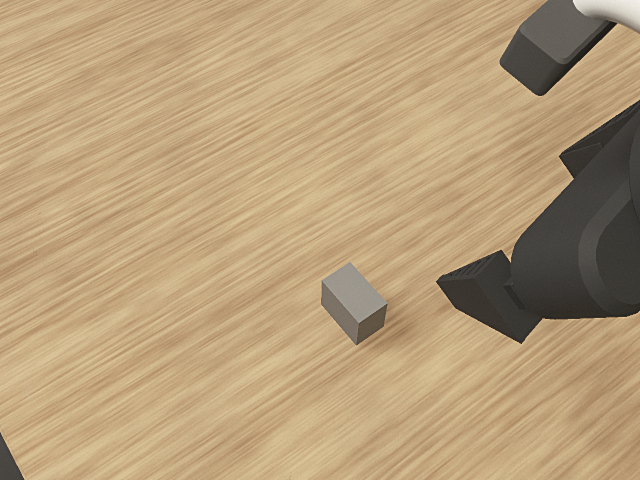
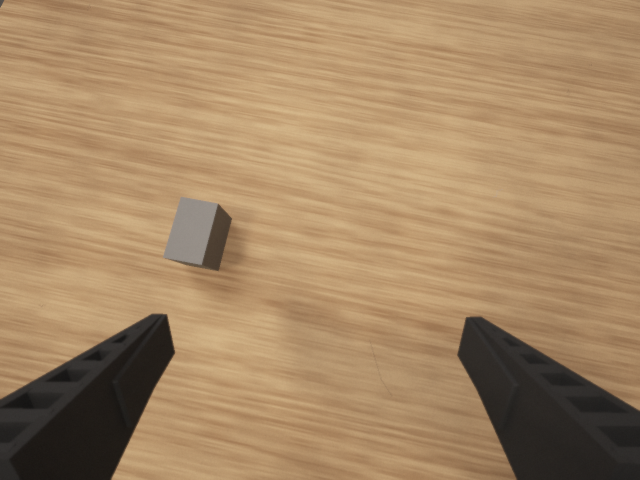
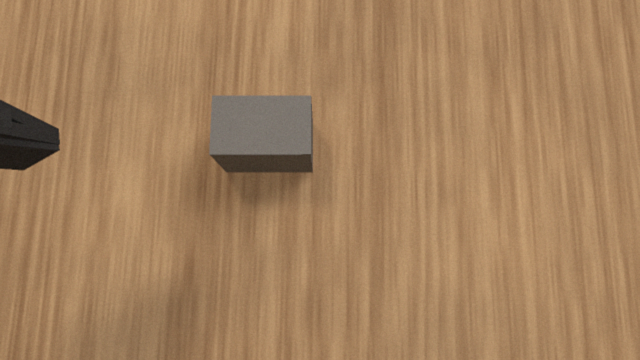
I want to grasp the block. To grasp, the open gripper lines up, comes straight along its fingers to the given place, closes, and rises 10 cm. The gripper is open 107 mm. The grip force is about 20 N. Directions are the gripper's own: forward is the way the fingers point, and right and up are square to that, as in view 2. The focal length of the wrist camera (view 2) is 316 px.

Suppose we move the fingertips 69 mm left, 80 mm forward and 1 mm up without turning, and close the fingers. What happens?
It's held firmly, and lifts cleanly.

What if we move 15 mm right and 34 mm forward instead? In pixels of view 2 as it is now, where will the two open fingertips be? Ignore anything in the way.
[235, 286] and [463, 289]

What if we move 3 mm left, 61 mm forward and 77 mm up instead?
[193, 106] and [429, 109]
